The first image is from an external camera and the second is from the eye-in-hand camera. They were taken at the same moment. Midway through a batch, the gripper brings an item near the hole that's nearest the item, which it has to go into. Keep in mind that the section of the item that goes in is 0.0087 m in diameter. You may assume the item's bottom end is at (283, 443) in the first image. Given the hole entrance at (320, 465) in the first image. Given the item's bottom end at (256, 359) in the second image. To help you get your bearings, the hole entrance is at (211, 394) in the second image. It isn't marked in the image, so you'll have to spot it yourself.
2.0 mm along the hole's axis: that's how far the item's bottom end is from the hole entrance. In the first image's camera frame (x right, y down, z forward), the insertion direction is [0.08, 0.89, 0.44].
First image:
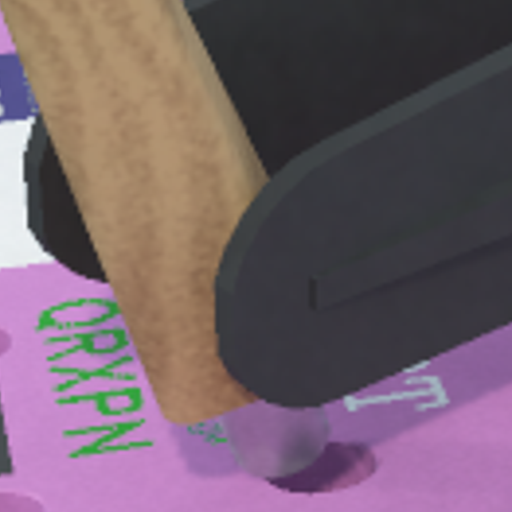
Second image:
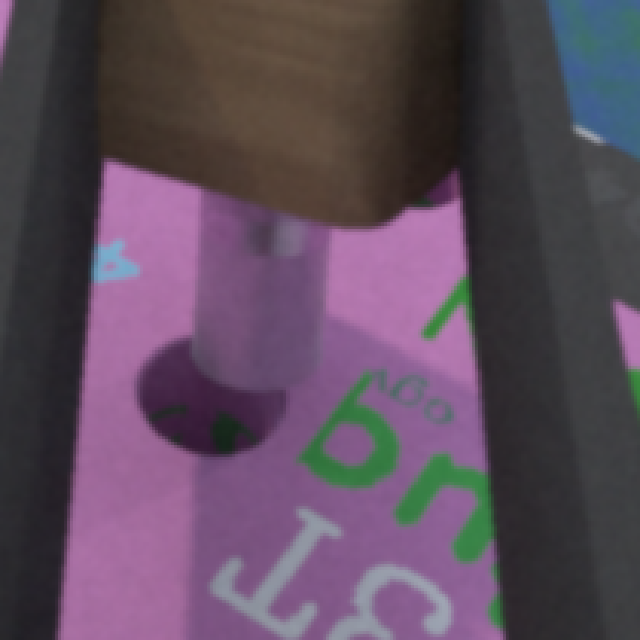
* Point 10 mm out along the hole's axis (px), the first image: (309, 362)
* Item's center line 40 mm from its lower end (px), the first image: (131, 101)
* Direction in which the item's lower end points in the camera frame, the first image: [0.28, 0.69, 0.67]
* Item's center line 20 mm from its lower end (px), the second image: (276, 82)
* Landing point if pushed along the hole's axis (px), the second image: (251, 377)
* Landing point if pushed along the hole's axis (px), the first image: (285, 463)
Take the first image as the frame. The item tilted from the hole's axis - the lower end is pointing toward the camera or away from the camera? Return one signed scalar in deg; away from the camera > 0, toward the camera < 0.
16
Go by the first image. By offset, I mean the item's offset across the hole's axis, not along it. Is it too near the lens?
No
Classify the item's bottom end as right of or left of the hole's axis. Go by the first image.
Left
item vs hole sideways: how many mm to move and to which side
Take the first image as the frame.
3 mm, right
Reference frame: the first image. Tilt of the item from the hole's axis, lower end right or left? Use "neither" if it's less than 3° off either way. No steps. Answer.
Right
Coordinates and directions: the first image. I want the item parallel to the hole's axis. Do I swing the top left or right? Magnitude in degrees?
Right, 13°
